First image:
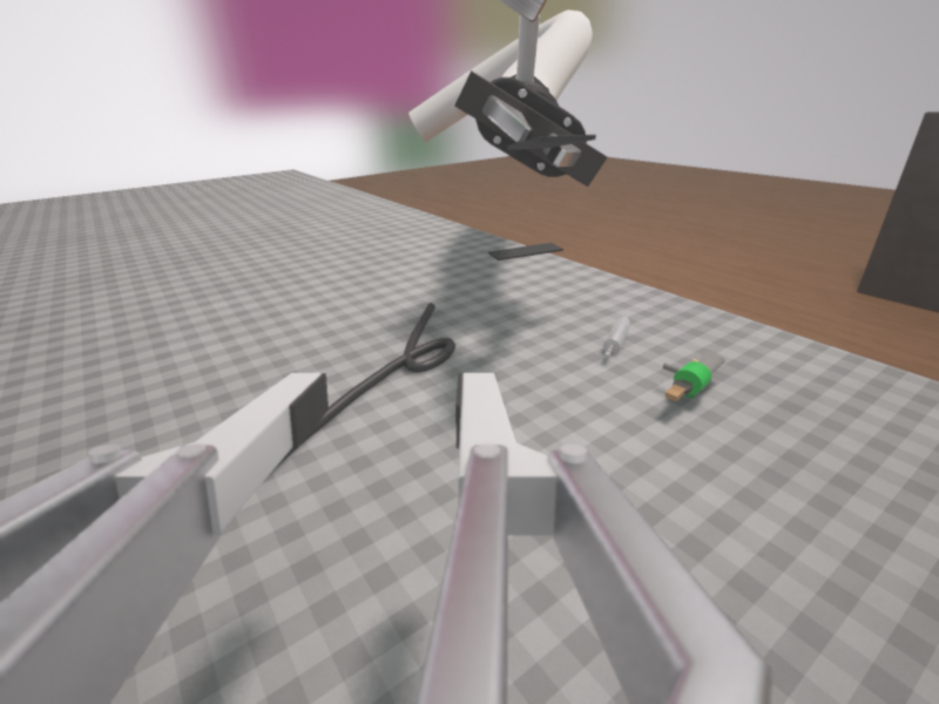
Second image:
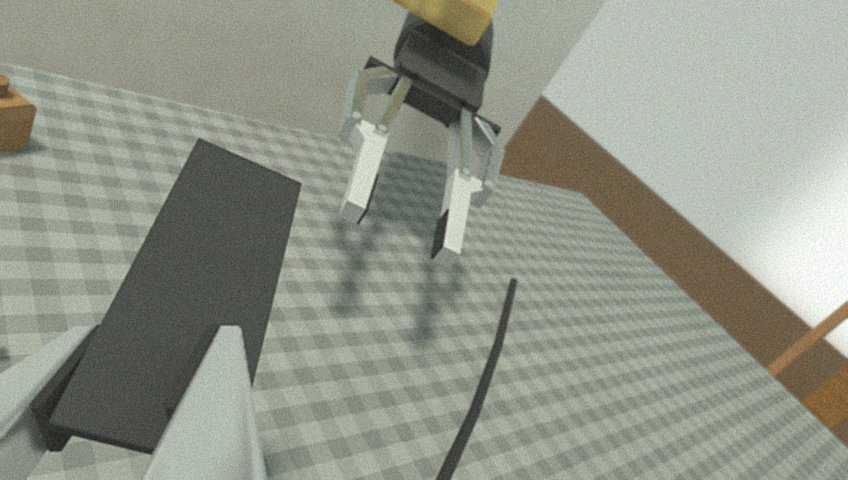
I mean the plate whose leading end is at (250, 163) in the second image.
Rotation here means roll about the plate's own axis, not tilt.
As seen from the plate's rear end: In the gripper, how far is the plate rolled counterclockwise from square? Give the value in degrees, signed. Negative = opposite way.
-31
